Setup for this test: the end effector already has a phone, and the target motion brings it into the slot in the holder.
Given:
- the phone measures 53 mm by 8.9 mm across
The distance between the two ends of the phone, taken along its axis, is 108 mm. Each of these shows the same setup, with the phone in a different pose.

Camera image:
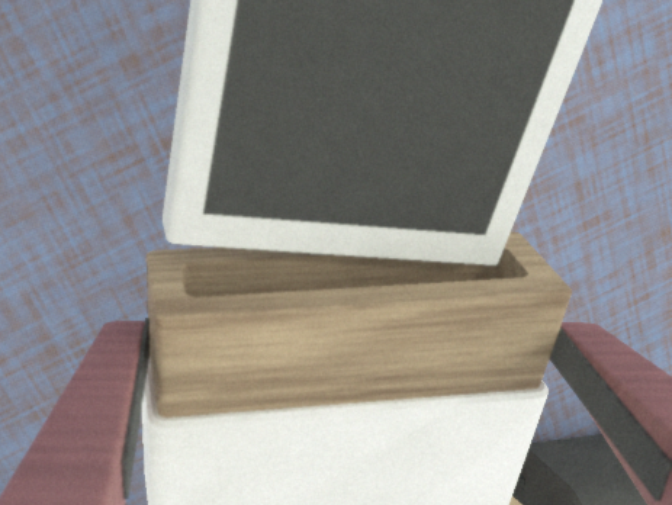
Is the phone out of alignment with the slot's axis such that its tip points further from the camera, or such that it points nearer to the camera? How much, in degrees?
Nearer, 4 deg
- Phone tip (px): [333, 241]

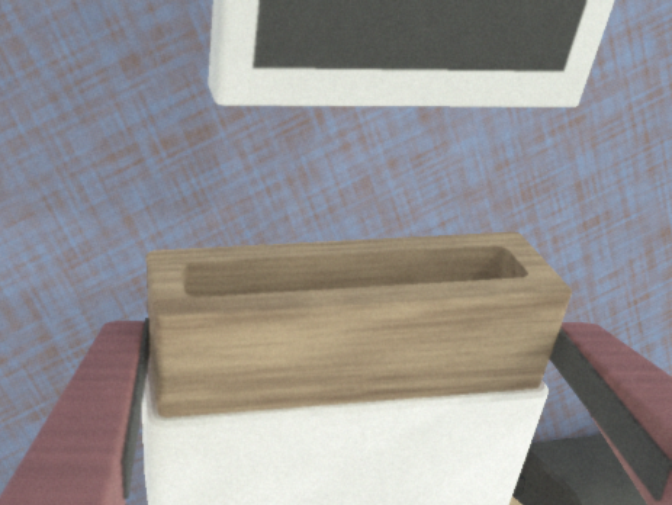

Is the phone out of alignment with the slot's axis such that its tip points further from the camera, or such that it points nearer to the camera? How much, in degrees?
Further, 1 deg
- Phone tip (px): [394, 94]

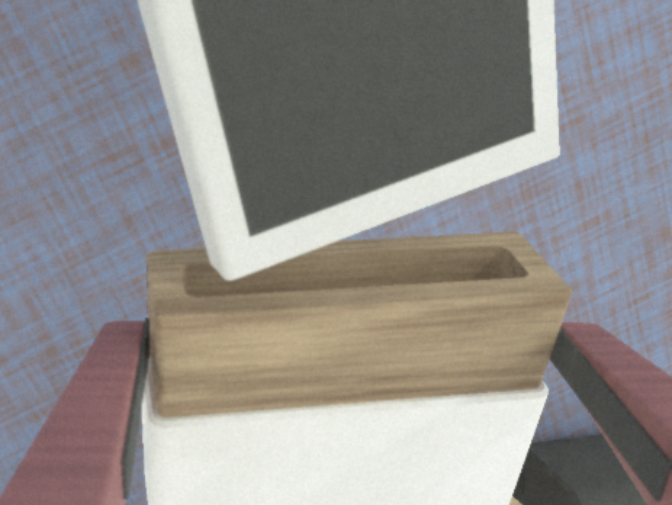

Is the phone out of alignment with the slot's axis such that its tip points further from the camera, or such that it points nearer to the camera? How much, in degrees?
Nearer, 3 deg
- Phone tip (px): [385, 207]

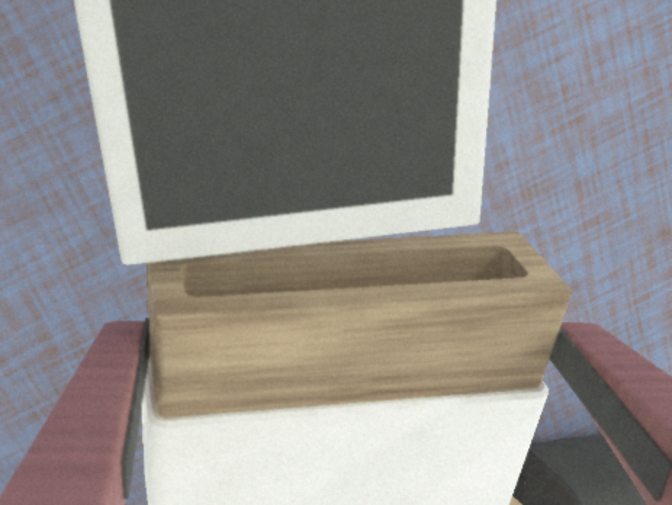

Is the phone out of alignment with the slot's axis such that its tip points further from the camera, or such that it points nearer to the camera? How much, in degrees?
Nearer, 3 deg
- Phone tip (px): [296, 232]

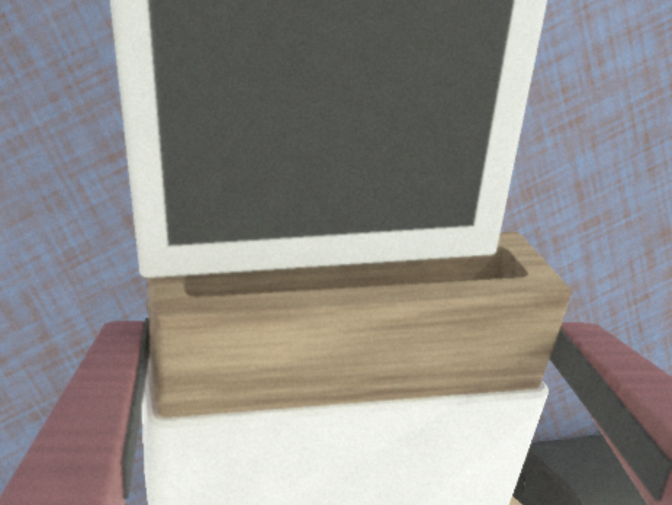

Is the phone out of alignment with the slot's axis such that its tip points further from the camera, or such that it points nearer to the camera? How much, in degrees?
Further, 2 deg
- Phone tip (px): [315, 250]

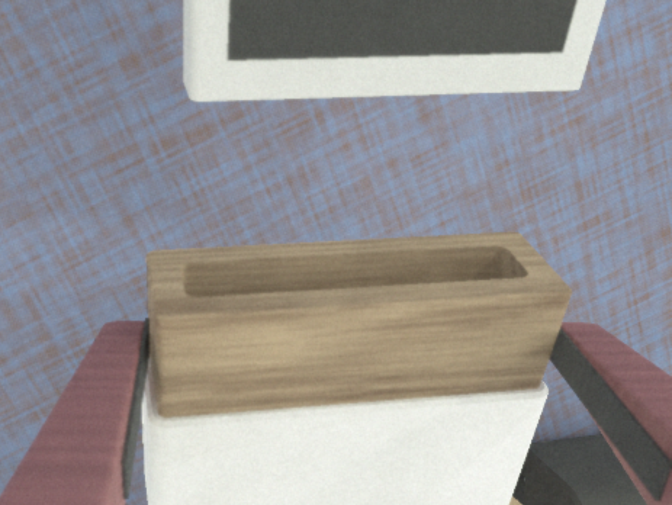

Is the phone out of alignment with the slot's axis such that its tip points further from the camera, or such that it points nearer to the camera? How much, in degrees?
0 deg
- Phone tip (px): [382, 84]

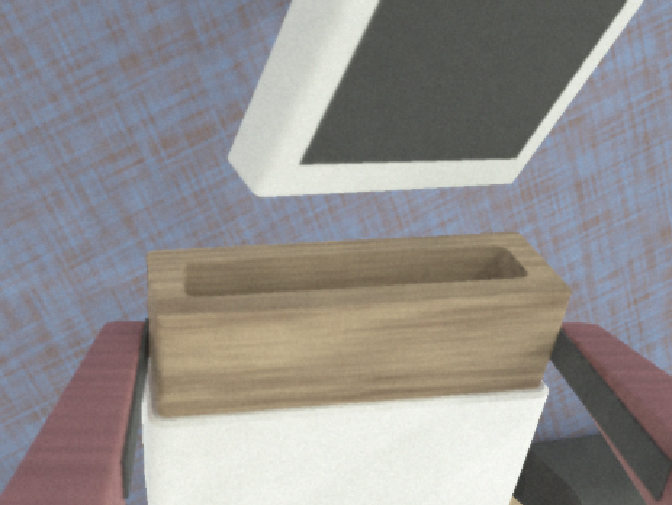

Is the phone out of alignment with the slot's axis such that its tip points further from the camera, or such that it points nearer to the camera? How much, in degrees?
Further, 5 deg
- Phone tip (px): [384, 170]

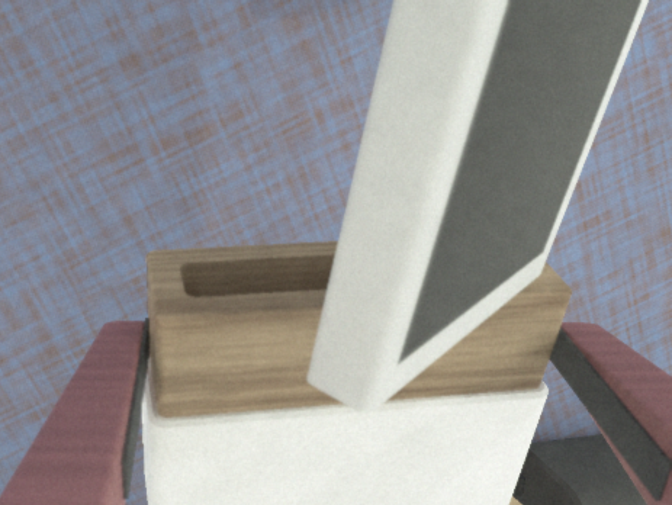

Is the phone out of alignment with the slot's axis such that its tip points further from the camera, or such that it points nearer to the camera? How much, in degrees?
Nearer, 4 deg
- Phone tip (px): [439, 318]
